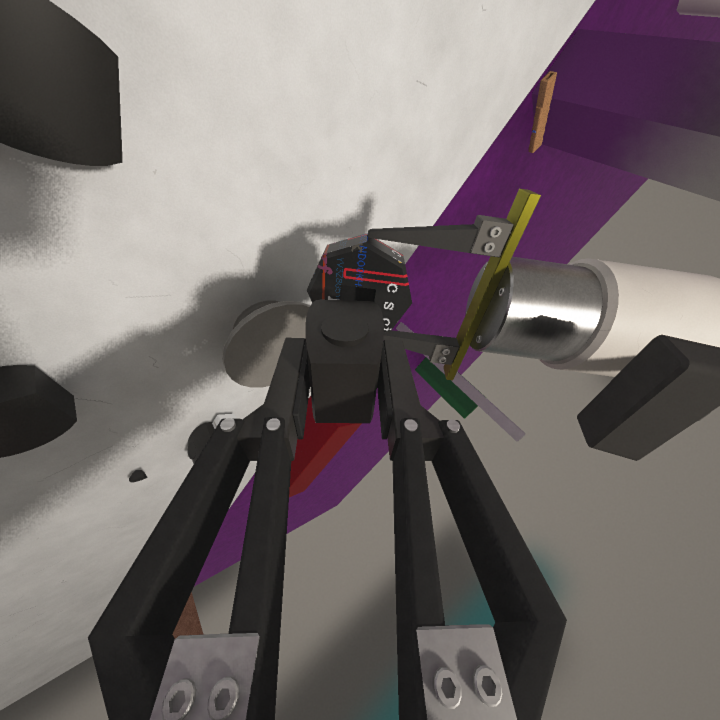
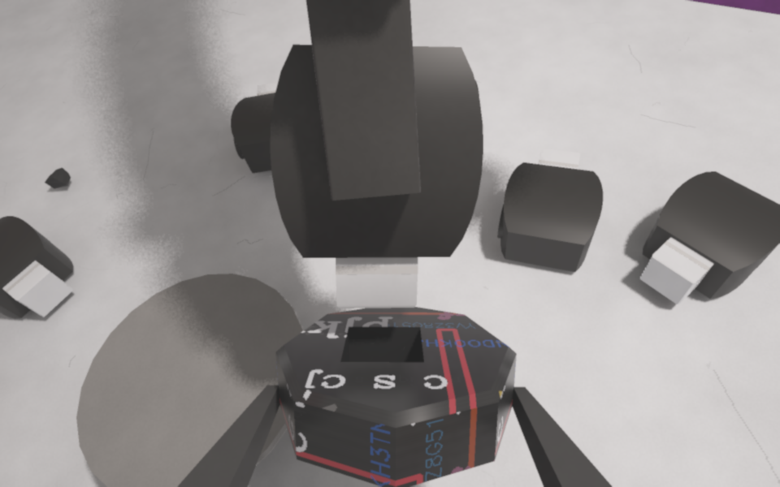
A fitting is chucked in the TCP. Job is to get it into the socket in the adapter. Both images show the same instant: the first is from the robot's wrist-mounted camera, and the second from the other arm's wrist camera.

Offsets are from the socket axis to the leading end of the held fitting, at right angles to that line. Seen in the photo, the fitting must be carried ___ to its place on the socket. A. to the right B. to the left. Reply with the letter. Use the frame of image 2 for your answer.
A
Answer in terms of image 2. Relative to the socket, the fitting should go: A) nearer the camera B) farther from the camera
A
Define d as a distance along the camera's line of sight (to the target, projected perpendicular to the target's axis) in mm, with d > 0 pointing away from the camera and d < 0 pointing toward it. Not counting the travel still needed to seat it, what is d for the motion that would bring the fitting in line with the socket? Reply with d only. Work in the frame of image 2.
-6.0
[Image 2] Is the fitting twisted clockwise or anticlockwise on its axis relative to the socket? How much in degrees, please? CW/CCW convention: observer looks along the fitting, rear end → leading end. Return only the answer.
4° anticlockwise
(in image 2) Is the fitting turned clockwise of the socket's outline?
No.
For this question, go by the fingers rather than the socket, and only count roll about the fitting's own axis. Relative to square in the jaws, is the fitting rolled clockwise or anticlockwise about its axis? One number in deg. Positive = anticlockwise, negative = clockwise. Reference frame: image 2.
0
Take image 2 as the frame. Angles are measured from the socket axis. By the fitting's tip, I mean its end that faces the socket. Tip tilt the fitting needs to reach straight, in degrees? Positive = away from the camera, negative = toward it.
-4°
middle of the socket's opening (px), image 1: [356, 303]
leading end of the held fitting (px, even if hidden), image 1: [345, 315]
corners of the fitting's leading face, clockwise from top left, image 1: [328, 300], [362, 301], [361, 330], [328, 329]
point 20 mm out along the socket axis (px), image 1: [354, 320]
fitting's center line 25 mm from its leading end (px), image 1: [344, 341]
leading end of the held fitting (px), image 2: [376, 292]
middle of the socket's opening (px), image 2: [383, 343]
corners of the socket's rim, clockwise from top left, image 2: [348, 326], [420, 327], [424, 362], [340, 361]
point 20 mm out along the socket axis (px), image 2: [383, 274]
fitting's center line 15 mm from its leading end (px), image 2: [376, 241]
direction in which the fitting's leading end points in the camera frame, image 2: [-0.01, 0.95, 0.33]
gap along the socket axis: 12.7 mm
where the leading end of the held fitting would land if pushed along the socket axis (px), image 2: [376, 333]
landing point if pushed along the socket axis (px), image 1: [346, 305]
